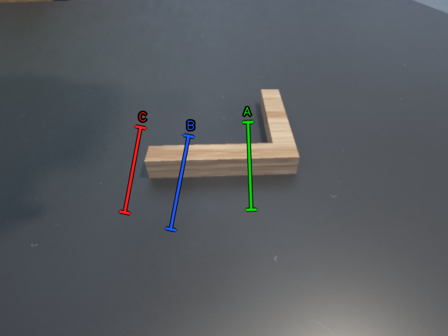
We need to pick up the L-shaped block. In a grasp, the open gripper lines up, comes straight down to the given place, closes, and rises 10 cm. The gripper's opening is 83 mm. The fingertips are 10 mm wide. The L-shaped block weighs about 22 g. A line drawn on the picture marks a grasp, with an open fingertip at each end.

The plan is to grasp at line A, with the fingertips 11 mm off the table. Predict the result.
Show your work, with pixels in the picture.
Open fingertips: (248, 122) and (251, 209)
Way in: clear.
The fingers overlap it by 4 mm from their tips.
Width at the pads: 14 mm
Once gripped, the pads press on it head-on.
Weight: about 22 g
Center of mass: (248, 141), 19 mm horizontally from the middle of where it's gripped
The pads can hold that.
Answer: It's held firmly, and lifts cleanly.
